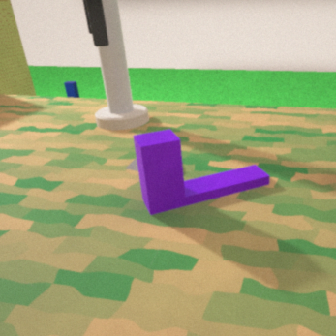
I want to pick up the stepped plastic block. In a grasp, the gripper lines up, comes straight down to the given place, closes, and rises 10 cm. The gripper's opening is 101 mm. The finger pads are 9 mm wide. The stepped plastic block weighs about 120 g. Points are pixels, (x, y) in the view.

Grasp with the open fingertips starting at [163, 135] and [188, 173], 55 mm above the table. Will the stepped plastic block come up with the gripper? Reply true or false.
true
